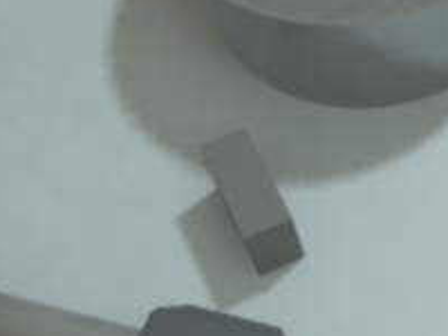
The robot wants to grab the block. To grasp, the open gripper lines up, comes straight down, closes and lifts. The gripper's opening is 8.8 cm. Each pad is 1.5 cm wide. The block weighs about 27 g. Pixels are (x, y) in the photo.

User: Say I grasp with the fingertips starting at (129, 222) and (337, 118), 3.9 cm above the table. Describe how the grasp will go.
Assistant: The fingers miss it, and close on air.
